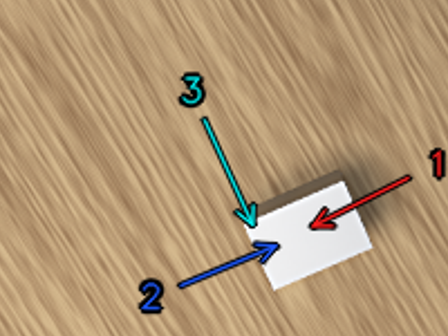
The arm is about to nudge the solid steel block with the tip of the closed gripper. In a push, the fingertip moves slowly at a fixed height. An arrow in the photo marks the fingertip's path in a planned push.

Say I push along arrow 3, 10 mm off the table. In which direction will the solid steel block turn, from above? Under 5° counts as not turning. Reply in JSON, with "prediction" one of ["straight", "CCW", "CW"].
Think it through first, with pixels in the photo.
The push goes from (204, 119) to (252, 224).
In the photo, it goes mostly down.
The center of mass is at (307, 228).
The push's line passes left of the center of mass.
Pushing down, left of the center of mass, turns it counterclockwise.
Answer: {"prediction": "CCW"}
